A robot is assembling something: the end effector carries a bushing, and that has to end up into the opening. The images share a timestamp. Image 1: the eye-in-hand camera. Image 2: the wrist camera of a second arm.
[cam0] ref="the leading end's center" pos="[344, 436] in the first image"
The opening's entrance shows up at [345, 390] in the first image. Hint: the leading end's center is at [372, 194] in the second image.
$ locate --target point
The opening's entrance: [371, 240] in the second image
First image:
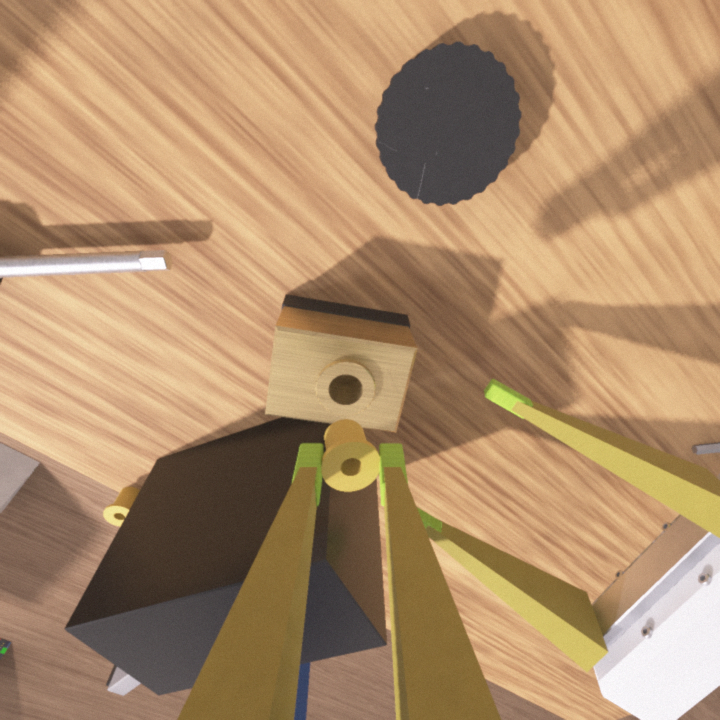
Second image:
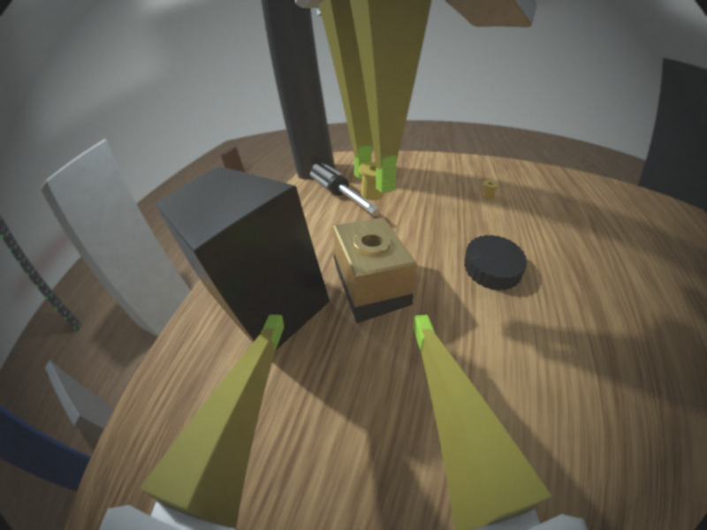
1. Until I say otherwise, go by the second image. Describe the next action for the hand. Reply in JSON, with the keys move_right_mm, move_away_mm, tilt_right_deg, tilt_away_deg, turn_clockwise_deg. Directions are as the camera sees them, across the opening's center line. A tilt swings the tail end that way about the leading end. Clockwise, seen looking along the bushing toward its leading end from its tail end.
{"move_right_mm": 0.7, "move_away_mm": -0.4, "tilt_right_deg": -4, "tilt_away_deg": 6, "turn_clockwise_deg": 0}

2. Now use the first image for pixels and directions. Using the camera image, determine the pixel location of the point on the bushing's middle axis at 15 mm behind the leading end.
[350, 463]

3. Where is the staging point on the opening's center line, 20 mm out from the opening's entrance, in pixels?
[346, 415]

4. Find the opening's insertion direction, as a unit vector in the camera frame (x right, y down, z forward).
[-0.04, -0.40, 0.92]

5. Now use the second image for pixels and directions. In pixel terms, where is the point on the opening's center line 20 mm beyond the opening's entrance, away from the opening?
[373, 213]

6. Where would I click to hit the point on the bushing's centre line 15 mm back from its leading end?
[375, 171]

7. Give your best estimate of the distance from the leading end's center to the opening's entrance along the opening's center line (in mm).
32.5 mm

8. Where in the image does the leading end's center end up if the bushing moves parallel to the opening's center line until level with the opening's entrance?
[370, 239]

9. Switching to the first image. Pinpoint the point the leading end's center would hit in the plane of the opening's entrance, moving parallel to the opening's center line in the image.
[343, 390]
